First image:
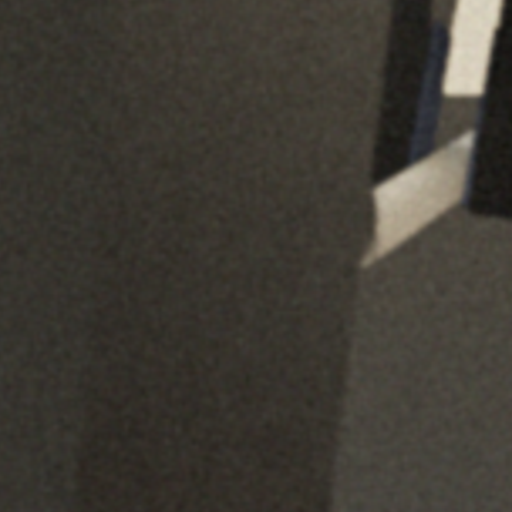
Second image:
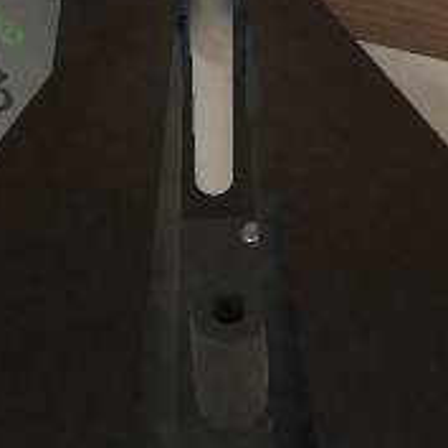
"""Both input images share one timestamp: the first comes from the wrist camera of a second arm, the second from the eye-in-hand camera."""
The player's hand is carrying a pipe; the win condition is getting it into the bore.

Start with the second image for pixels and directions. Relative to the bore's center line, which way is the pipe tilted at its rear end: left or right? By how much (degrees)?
0.9° right
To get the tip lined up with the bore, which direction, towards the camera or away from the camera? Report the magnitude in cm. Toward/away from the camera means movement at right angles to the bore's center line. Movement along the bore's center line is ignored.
0.8 cm towards
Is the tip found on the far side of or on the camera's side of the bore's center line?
far side
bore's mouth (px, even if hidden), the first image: (301, 210)
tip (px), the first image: (349, 241)
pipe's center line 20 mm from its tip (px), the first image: (402, 206)
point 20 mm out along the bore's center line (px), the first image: (364, 170)
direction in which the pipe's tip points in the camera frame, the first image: [-0.34, 0.19, -0.92]
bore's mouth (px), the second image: (229, 307)
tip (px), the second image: (214, 179)
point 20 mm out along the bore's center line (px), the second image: (227, 237)
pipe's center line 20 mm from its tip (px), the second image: (212, 93)
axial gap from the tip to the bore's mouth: 2.4 cm
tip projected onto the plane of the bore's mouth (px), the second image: (217, 266)
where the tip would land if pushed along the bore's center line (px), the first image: (272, 297)
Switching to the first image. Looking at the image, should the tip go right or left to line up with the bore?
right
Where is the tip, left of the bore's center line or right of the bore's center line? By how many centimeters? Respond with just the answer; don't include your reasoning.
0.3 cm left
